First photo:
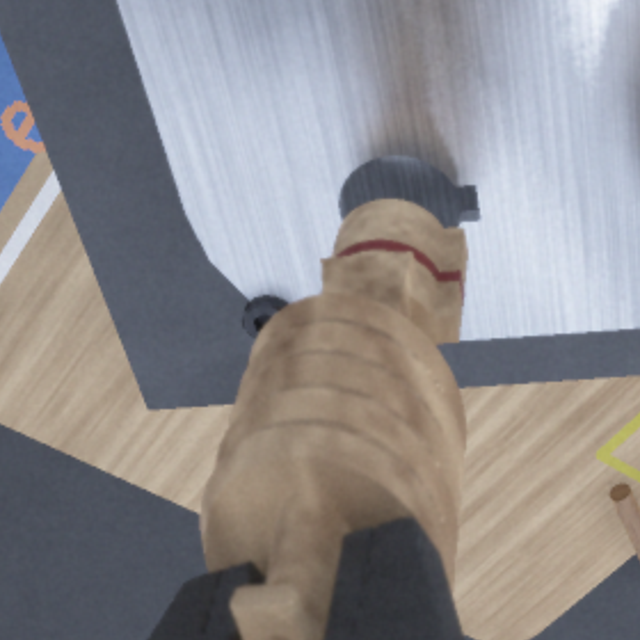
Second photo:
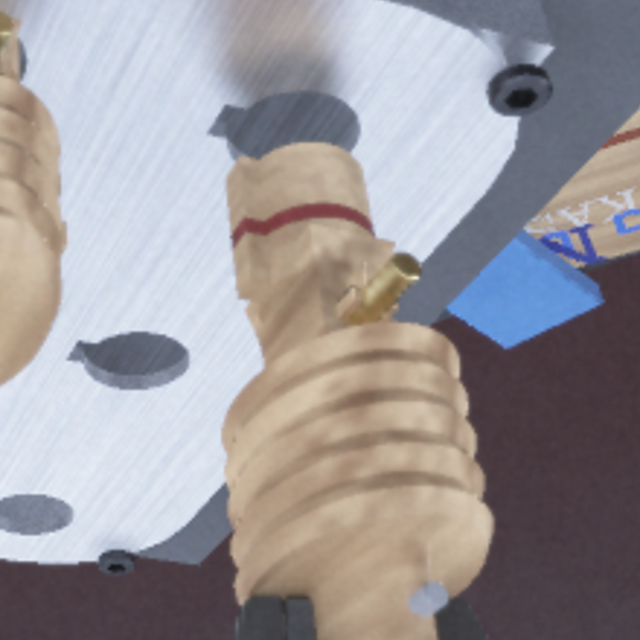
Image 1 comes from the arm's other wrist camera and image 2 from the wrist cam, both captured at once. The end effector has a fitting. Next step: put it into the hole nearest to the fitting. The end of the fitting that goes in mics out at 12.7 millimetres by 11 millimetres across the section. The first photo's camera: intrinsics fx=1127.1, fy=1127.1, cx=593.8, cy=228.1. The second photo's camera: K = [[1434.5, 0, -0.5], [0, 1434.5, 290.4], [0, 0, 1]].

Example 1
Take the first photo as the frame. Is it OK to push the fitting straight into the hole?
Yes. It's lined up and straight, so push it straight in.
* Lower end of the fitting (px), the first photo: (393, 243)
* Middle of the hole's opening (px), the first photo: (400, 208)
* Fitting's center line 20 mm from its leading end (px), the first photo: (366, 380)
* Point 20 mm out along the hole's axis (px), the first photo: (375, 333)
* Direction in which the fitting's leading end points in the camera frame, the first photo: [-0.03, -0.56, 0.83]
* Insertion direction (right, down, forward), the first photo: [-0.03, -0.56, 0.83]
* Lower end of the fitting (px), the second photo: (302, 179)
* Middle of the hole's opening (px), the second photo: (293, 136)
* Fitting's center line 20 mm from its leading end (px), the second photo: (329, 361)
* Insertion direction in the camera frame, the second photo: [0.01, -0.81, 0.59]
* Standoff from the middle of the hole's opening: 5.6 mm
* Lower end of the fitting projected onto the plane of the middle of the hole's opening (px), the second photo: (296, 134)
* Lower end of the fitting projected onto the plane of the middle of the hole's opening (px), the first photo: (399, 212)
